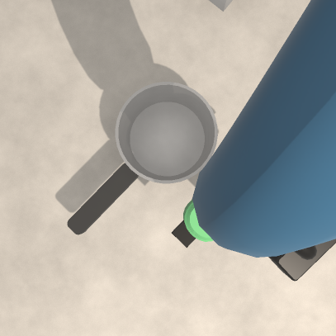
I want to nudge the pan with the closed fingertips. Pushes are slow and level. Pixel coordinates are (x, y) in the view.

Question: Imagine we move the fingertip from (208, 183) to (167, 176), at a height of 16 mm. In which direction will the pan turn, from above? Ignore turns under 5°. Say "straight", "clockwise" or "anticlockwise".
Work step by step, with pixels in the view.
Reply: In the view, it goes mostly left.
The center of mass is at (163, 140).
The push's line passes below the center of mass.
Pushing left, below the center of mass, turns it clockwise.
Answer: clockwise
